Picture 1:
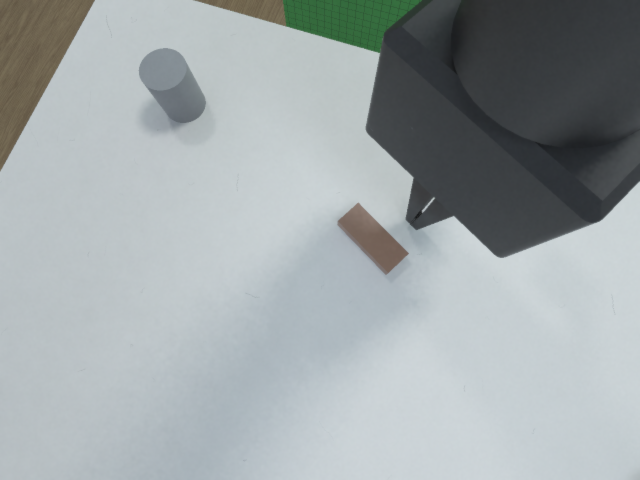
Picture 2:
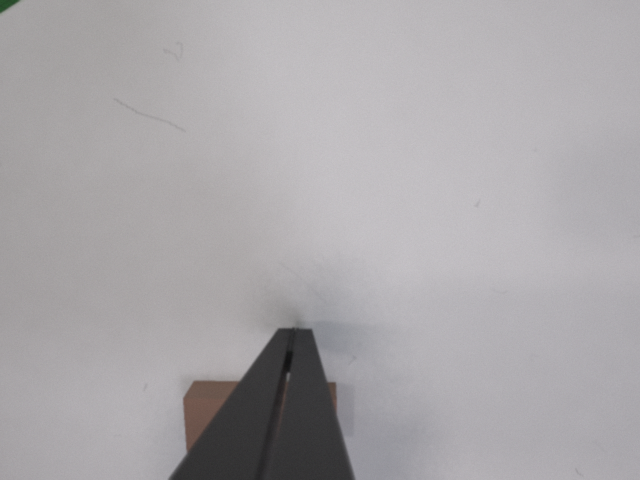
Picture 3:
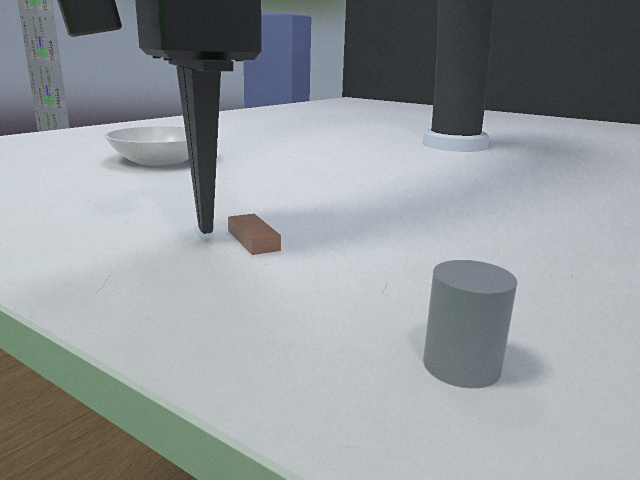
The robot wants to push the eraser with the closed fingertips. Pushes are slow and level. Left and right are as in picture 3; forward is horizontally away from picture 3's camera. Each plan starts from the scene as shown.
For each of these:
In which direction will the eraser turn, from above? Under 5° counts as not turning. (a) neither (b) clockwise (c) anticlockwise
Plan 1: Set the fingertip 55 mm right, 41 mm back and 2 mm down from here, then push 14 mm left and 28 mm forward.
a
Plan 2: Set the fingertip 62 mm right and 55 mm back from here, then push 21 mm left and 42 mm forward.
a
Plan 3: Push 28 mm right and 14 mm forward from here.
b
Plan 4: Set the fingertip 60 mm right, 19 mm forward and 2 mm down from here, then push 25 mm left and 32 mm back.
b
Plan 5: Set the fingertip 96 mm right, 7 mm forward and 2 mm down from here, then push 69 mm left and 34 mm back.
b
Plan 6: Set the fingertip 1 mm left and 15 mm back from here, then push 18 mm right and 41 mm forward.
b
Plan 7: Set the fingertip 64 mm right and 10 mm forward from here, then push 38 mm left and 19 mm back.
b
